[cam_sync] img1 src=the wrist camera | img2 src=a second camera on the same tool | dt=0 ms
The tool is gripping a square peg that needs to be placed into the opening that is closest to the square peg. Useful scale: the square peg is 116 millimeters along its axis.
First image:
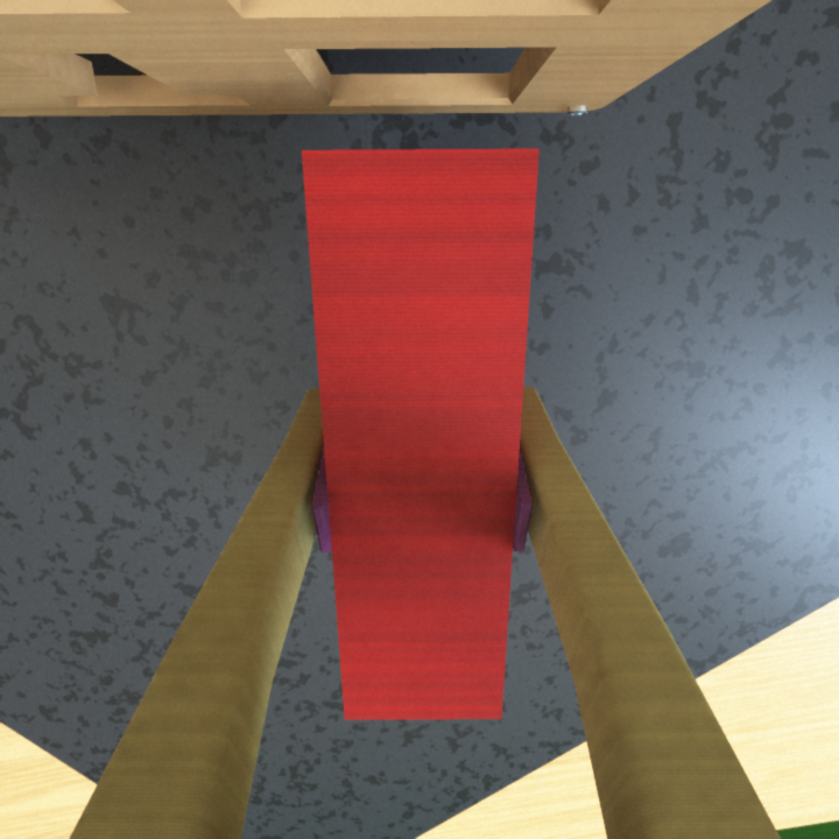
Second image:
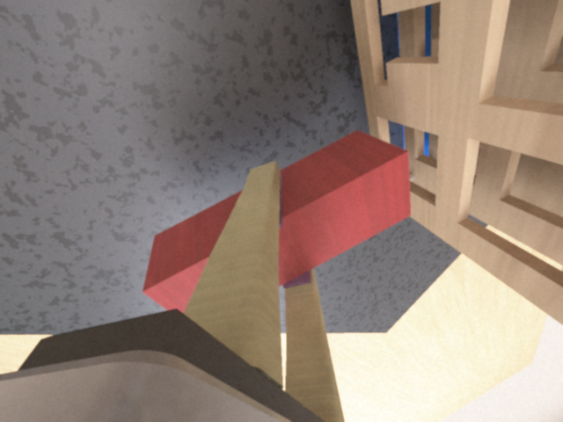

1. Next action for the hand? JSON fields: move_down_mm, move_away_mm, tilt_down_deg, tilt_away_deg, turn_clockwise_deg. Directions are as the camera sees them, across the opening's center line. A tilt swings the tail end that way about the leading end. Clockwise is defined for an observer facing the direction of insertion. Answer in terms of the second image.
{"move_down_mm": 0.1, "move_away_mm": 0.0, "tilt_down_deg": 0, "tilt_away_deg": 0, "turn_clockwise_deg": 0}

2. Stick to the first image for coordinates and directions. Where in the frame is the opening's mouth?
x=420, y=82

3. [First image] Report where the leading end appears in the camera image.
x=420, y=162

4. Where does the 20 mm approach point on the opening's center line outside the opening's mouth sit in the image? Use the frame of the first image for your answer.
x=420, y=206

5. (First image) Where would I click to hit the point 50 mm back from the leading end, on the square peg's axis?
x=421, y=419

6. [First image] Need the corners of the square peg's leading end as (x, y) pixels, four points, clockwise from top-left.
x=301, y=150, x=539, y=148, x=503, y=170, x=336, y=171

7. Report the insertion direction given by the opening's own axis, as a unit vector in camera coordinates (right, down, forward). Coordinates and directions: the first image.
[-0.01, -0.94, -0.35]

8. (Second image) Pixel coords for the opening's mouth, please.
x=405, y=159

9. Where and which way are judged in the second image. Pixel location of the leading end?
x=383, y=171

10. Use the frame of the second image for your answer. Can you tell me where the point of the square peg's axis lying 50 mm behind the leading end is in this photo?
x=295, y=217

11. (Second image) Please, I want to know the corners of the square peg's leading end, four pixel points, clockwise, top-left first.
x=357, y=129, x=408, y=151, x=411, y=215, x=367, y=184

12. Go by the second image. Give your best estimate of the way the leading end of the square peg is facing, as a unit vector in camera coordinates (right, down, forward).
[0.88, -0.47, 0.04]

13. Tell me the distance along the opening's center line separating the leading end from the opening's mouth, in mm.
12.5 mm

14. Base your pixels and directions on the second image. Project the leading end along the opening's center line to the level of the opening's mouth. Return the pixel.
x=405, y=159

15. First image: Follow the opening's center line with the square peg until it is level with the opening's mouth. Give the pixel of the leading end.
x=419, y=82

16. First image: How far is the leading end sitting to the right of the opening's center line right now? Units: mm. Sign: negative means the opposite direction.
-0.1
